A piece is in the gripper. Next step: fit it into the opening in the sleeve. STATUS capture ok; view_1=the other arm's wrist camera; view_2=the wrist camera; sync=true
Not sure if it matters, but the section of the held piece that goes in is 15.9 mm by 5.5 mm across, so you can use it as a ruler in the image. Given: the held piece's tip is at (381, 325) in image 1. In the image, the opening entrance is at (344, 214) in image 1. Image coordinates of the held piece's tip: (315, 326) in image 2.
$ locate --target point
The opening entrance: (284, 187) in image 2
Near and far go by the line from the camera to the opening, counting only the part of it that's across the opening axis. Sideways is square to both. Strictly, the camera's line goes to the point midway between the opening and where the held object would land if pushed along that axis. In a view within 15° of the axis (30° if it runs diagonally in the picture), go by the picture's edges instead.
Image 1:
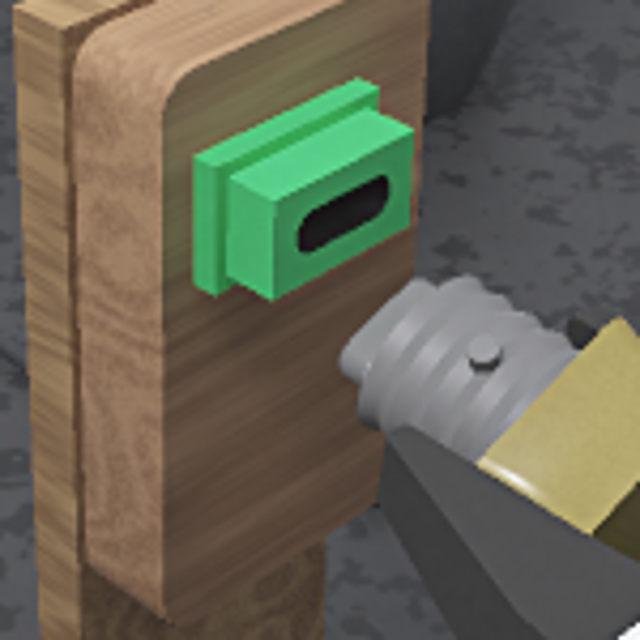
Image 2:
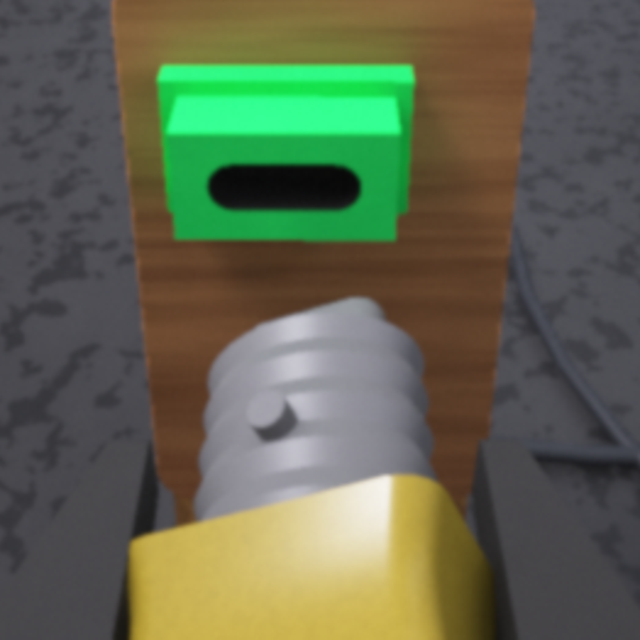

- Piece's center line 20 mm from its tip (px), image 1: (509, 412)
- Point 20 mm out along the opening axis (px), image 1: (476, 281)
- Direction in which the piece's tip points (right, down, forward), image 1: [-0.68, -0.44, 0.58]
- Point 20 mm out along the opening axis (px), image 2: (276, 322)
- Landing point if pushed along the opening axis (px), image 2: (315, 302)
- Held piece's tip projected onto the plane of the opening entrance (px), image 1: (358, 312)

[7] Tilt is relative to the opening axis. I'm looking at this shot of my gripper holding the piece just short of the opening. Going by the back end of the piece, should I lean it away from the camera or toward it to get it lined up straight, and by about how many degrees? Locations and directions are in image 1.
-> Toward the camera, 4.7°

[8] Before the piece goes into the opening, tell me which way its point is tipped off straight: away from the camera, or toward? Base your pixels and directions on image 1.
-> Toward

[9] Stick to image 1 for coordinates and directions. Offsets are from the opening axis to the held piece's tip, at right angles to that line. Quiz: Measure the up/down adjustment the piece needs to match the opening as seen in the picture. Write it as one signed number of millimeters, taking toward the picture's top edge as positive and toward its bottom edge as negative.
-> +10 mm

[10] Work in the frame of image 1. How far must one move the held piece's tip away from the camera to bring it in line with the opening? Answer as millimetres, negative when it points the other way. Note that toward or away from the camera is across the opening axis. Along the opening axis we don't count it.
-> -13

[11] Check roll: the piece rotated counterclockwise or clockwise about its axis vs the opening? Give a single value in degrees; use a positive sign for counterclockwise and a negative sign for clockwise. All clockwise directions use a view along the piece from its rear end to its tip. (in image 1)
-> 22.8

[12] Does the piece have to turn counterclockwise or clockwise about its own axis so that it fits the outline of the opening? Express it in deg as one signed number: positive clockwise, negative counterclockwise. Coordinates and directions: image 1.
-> 22.8

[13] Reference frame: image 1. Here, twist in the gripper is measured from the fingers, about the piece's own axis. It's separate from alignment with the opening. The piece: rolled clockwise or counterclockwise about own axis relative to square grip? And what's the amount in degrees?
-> 22.8 degrees counterclockwise

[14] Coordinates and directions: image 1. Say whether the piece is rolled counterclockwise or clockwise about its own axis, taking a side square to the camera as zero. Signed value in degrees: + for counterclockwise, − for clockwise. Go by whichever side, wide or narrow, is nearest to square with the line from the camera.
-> -22.7
